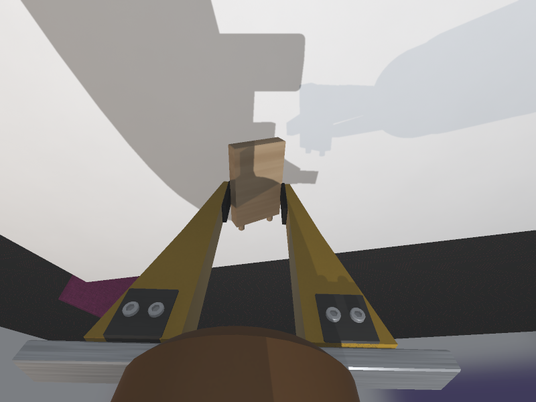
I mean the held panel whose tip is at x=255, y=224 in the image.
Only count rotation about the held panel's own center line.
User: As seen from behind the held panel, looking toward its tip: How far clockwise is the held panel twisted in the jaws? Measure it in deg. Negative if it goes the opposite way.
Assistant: -31
